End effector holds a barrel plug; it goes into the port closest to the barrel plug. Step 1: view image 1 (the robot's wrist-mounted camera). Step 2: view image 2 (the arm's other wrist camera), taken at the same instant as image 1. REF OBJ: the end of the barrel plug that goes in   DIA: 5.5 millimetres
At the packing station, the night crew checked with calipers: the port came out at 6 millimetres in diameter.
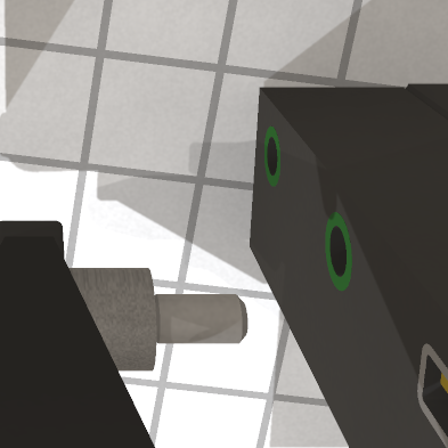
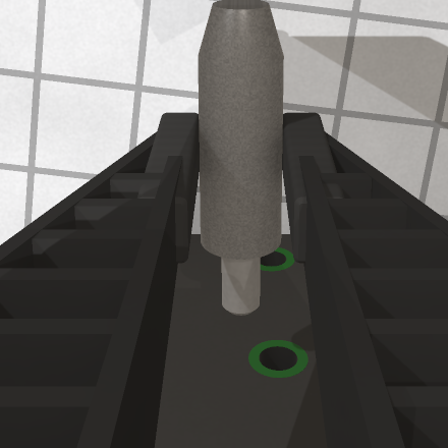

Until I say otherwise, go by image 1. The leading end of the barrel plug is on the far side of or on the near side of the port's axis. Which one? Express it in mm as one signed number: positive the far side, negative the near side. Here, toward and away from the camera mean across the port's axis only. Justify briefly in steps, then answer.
Image 1: leading end at [243, 318], port at [338, 251]
Image 2: leading end at [240, 307], port at [278, 358]
Let g be the gap along the axis, d the offset away from image 1's camera, and s the offset downward in image 1
s ≈ 7.7 mm
In image 1 it looks 11.1 mm out along the axis: 0.95 g + 0.32 d - 0.01 s = 11.1
In image 2 it looks -5.5 mm across the axis (right is positive): -0.55 d - 0.84 s = -5.5
Solving: g = 12.4 mm, d = -1.8 mm
Answer: -1.8

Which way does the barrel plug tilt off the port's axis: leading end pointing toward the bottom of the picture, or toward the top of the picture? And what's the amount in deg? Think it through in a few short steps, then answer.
Leading end at [243, 318]
10 mm back along its center line: [158, 318]
If it were straight, that would be at [158, 318]
The difference has a component of 0.0 px toward the bottom of the picture
At about 9.0 px/mm, that's 0.0 / 9.0 = 0.0 mm
Its rear end leans asin(0.0 / 10) = 0° that way
Answer: 0°
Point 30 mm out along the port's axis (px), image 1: [90, 251]
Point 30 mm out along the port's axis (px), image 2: [280, 179]
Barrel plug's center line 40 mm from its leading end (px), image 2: [240, 40]
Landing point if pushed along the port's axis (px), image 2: [240, 381]
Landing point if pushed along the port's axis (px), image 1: [349, 318]
